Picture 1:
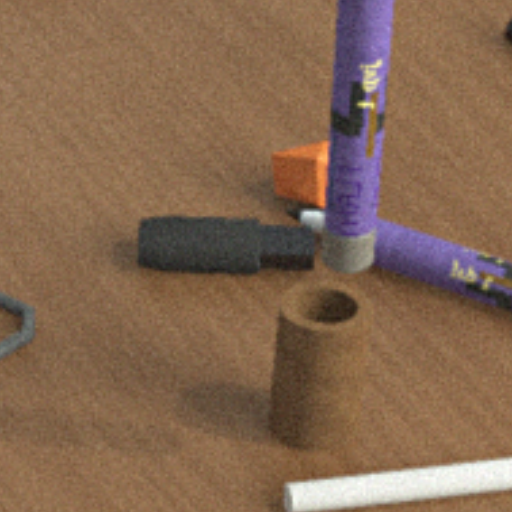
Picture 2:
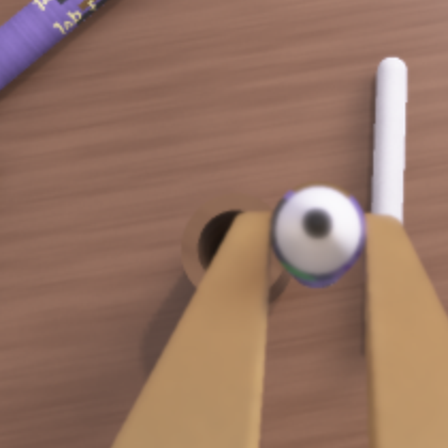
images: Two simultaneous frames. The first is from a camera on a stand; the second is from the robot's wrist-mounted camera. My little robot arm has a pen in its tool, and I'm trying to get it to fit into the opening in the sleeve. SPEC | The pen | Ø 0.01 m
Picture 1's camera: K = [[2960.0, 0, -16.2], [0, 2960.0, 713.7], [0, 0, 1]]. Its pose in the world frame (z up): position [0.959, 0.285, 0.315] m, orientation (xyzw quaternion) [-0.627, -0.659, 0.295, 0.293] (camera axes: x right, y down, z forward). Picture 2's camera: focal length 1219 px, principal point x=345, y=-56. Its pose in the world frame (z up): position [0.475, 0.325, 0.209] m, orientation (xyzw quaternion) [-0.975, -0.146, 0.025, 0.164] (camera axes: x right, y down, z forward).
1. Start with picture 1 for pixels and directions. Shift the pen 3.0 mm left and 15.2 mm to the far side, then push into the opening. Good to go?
Not yet. Tilt the pen's tail end 2 deg to the far side, pivoting on its bottom. Then make that move, and guide it straight in.
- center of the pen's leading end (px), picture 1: x=346, y=261
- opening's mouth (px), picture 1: x=326, y=305
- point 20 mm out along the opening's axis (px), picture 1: x=335, y=220
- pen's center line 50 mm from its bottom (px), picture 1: x=363, y=31
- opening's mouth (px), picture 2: x=234, y=247
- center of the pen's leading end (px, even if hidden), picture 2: x=317, y=256
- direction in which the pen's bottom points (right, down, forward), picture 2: [-0.02, 0.28, 0.96]
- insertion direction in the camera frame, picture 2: [0.00, 0.33, 0.94]
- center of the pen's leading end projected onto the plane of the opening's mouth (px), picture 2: x=319, y=266
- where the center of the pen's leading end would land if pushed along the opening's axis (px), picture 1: x=336, y=348

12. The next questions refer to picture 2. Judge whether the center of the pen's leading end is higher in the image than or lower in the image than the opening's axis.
lower
